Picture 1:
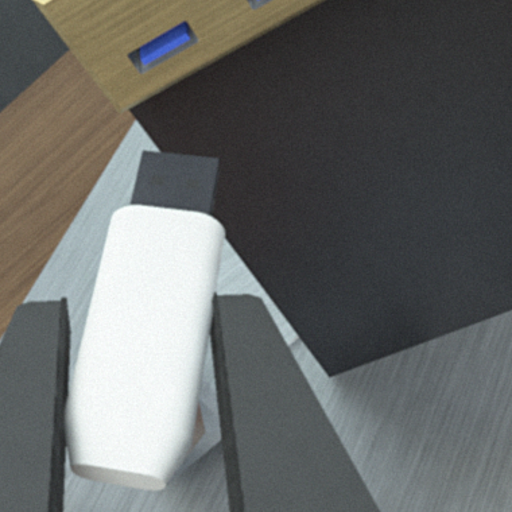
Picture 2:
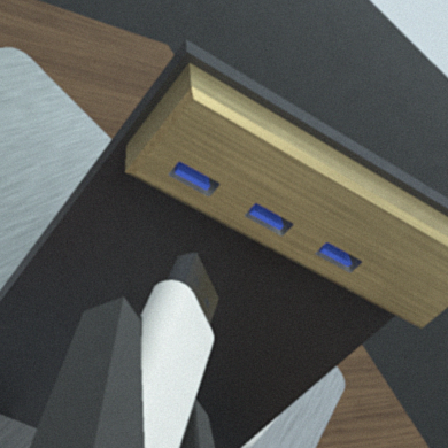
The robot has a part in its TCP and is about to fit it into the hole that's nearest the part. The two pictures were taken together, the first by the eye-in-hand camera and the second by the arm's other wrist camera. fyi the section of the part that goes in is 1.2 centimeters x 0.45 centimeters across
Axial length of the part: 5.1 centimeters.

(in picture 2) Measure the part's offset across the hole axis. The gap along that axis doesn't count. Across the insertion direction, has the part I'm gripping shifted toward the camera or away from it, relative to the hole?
It has shifted away from the camera.
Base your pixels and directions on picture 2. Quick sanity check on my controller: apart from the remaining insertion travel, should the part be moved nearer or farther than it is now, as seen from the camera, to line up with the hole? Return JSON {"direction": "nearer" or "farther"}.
{"direction": "nearer"}
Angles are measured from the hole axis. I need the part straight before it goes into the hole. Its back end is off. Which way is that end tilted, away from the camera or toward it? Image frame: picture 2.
Toward the camera.
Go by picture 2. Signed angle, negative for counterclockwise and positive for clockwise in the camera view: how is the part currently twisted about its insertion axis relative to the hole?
30°
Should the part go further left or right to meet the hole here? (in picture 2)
right
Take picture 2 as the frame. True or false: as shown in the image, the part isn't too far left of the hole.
False
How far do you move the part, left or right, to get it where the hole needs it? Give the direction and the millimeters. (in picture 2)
1 mm right
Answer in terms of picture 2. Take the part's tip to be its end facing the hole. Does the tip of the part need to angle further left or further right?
Further left
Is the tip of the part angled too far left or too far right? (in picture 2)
Too far right
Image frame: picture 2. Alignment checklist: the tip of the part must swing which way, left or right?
left
